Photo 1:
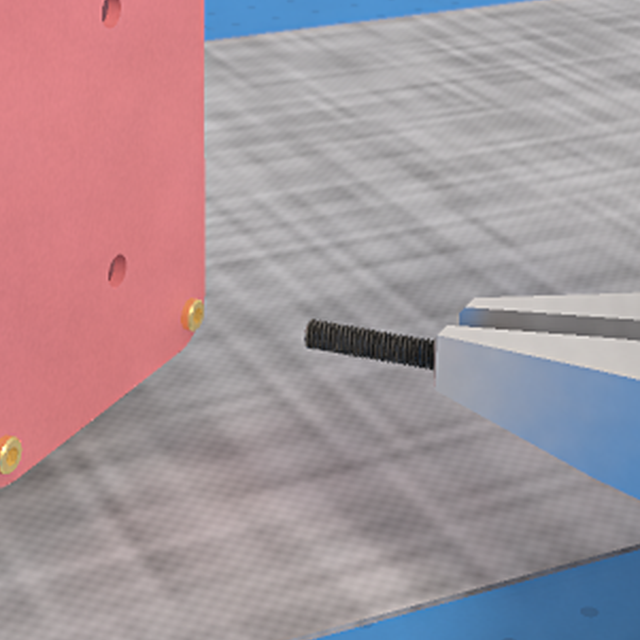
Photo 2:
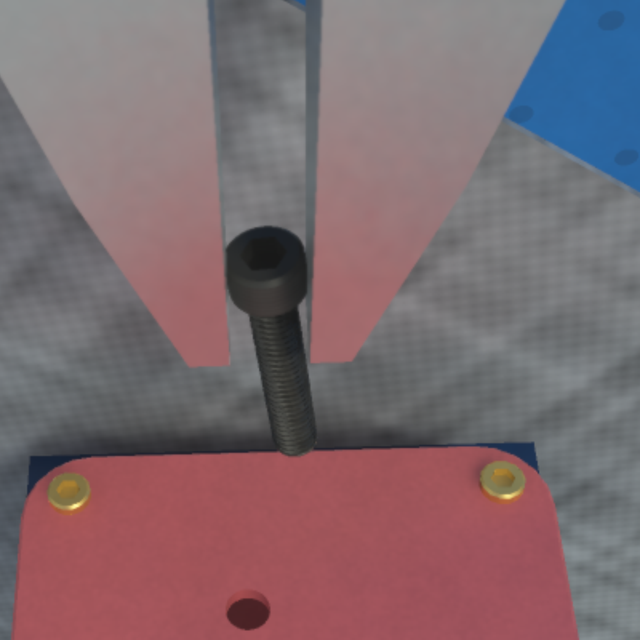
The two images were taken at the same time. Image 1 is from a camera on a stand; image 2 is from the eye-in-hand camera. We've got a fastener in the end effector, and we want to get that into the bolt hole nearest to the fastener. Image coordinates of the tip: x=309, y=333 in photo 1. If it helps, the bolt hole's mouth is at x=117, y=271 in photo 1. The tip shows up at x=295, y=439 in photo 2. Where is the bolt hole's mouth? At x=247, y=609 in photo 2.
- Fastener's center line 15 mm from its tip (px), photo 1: x=421, y=353
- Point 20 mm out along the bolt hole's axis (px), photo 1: x=244, y=299
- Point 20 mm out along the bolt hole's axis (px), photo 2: x=242, y=513
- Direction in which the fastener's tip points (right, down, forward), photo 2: [0.18, 0.60, 0.78]
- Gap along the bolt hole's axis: 32.1 mm
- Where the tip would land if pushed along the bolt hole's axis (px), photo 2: x=294, y=606
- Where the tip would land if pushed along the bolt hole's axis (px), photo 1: x=98, y=285
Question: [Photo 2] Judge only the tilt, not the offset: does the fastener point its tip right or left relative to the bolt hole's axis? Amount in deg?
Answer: Right, 6°
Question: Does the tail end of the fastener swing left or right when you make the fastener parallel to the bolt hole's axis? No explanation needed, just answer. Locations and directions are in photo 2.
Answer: Right
